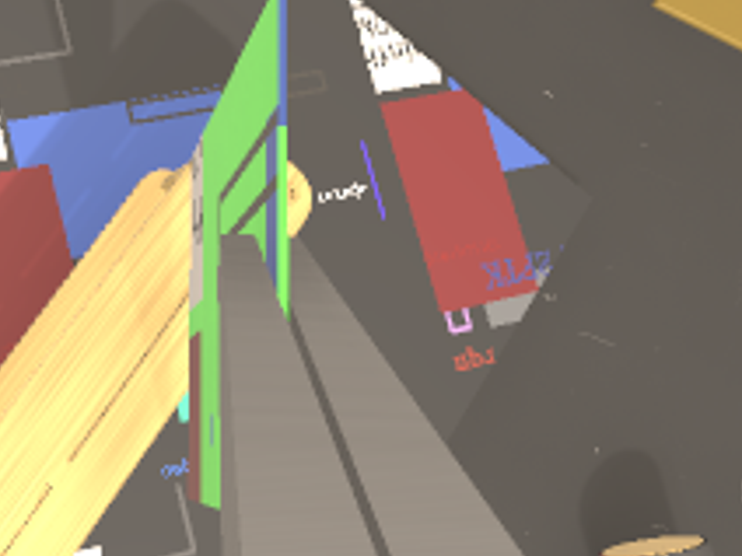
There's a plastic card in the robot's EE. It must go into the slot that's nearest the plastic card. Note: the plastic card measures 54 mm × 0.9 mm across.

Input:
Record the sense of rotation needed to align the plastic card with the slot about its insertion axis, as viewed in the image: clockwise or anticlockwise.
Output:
clockwise
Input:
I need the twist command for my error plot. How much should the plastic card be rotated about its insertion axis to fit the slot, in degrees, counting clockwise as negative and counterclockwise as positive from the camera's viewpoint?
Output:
-36°
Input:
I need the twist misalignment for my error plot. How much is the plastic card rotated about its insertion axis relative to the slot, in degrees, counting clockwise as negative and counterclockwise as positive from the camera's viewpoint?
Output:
36°
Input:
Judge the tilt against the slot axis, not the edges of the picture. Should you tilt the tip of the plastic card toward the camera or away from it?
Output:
toward
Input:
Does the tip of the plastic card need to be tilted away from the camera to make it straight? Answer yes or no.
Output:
no
